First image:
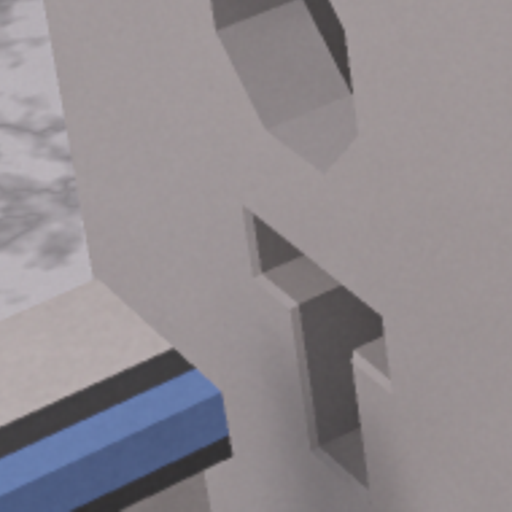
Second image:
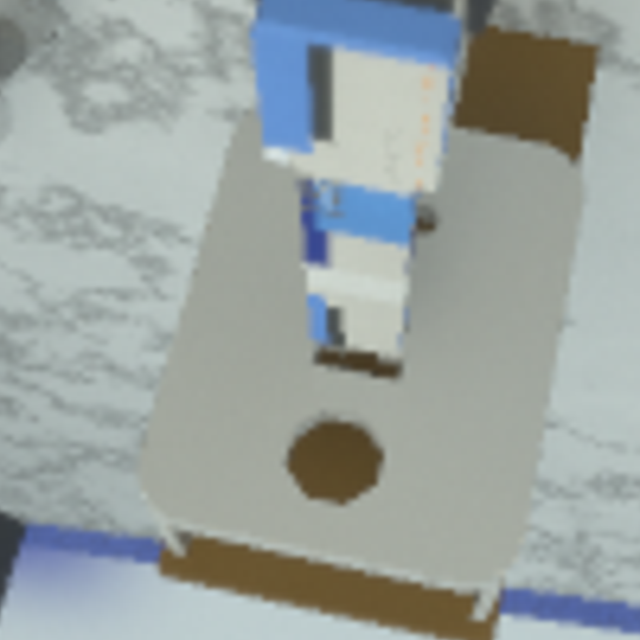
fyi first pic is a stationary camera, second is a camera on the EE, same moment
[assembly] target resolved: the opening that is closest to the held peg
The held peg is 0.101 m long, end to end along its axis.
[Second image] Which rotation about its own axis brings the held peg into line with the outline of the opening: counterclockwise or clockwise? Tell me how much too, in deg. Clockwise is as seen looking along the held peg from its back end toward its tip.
0°

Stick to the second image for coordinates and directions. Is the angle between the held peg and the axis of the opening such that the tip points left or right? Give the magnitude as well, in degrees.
0°

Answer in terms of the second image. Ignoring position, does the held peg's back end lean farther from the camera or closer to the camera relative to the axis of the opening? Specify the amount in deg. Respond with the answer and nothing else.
farther, 1°

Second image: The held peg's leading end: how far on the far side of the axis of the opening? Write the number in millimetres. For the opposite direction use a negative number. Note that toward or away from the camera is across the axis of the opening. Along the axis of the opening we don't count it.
0

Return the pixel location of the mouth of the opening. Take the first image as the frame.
[325, 370]

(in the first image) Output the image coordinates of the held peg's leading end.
[177, 439]

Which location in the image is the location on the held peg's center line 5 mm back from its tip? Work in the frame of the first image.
[107, 472]

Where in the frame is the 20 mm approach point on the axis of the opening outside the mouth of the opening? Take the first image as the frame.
[51, 498]

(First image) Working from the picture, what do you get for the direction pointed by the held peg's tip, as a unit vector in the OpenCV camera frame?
[0.80, -0.32, 0.50]

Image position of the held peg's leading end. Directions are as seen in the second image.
[364, 308]

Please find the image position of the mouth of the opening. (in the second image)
[364, 330]

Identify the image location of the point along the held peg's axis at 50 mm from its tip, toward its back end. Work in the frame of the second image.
[367, 177]

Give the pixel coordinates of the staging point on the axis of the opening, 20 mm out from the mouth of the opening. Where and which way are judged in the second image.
[364, 289]

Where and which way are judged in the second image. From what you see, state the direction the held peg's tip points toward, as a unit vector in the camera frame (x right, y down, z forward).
[0.00, 0.39, 0.92]

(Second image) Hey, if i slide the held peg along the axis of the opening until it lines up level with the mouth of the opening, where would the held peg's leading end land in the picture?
[364, 330]

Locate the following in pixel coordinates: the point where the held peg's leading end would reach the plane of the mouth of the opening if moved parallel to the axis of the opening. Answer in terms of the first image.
[325, 370]
